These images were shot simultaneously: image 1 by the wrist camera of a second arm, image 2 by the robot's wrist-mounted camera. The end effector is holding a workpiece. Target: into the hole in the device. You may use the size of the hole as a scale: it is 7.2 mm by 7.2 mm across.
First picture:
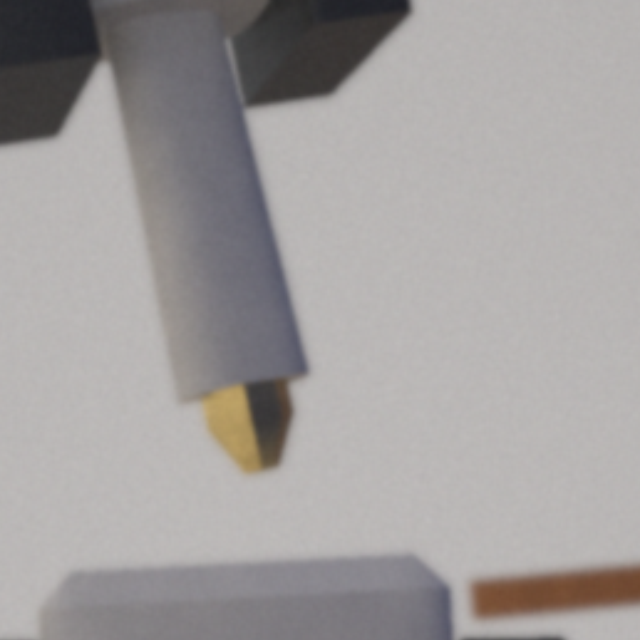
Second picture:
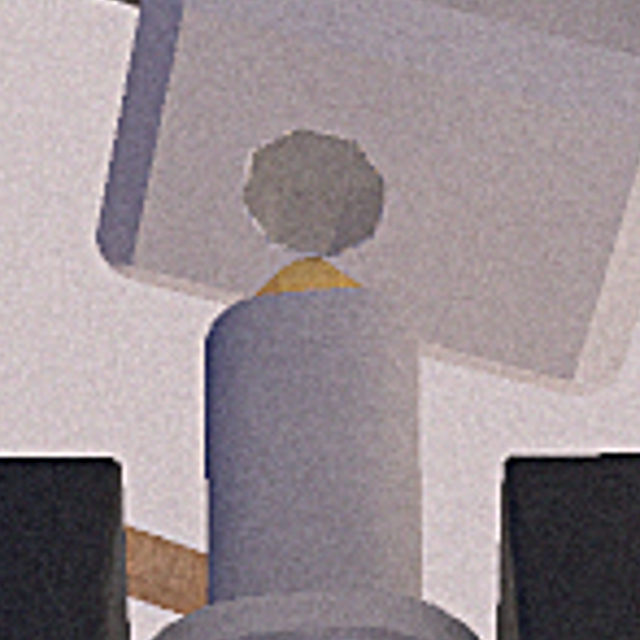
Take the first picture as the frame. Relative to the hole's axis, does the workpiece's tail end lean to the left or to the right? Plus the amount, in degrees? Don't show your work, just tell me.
left, 10°

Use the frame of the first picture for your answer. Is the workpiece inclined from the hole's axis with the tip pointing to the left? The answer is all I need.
no

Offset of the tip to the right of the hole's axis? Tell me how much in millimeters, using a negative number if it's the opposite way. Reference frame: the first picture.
-1.3

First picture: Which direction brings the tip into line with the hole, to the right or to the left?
right
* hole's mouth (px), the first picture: (284, 562)
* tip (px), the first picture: (262, 470)
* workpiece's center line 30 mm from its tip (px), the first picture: (175, 83)
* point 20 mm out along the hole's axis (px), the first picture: (269, 296)
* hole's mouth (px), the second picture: (312, 194)
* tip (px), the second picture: (311, 278)
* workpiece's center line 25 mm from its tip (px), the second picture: (314, 588)
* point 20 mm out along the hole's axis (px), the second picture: (245, 401)
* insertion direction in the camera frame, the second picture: [0.17, -0.54, 0.82]
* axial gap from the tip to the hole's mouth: 7.0 mm
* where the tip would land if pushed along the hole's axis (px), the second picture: (333, 210)
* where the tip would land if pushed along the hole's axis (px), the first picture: (267, 563)
